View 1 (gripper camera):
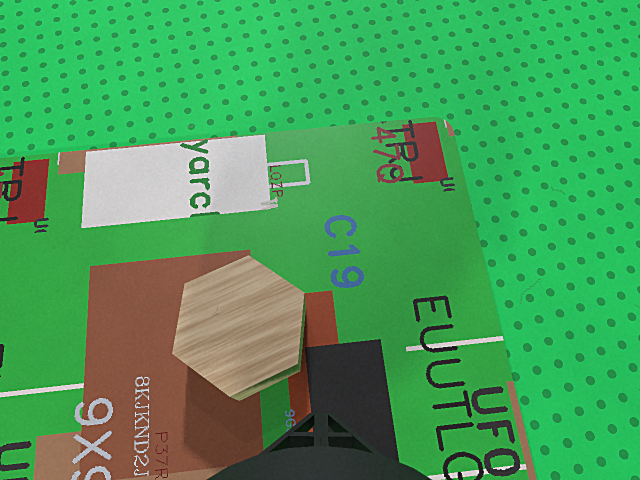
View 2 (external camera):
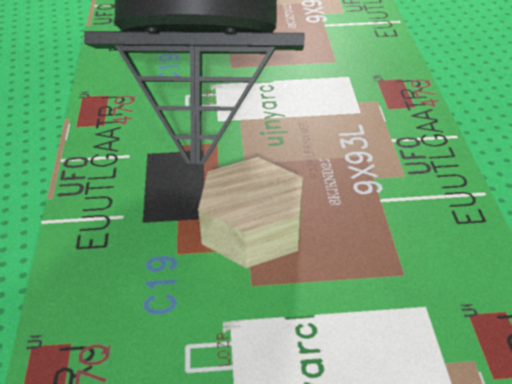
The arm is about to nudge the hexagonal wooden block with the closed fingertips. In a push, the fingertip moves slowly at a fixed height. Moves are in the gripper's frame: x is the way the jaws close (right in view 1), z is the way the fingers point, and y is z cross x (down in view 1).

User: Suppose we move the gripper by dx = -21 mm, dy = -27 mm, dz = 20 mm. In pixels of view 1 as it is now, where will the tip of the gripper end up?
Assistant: [263, 319]

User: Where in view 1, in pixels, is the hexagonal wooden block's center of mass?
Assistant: [243, 328]

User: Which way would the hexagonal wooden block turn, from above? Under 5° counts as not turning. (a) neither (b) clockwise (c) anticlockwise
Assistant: c
